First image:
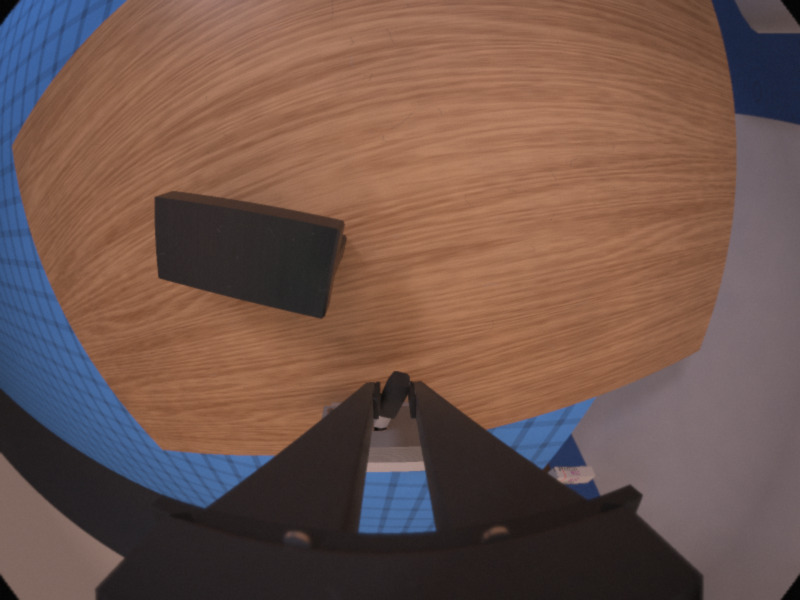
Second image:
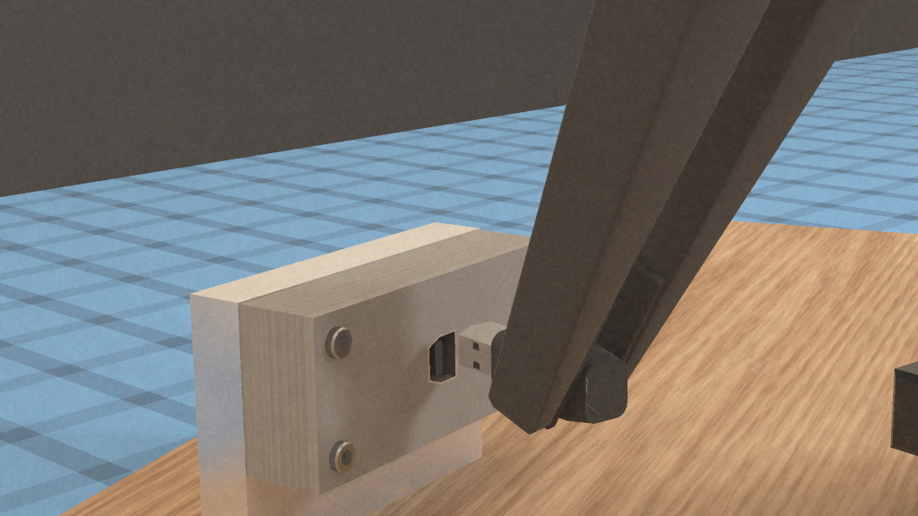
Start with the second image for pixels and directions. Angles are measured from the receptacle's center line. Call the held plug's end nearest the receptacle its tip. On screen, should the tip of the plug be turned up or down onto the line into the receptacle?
down
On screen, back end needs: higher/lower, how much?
Higher, 5.3°
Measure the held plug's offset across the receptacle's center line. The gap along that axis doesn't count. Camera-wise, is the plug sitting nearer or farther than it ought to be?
nearer
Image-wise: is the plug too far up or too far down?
Too far up
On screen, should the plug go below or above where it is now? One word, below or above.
below
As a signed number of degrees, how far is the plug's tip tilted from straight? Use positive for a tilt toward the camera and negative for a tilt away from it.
-18.5°
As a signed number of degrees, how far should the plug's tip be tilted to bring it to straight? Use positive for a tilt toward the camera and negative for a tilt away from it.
+18.5°
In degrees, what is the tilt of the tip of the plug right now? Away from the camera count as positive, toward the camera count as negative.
+18.5°
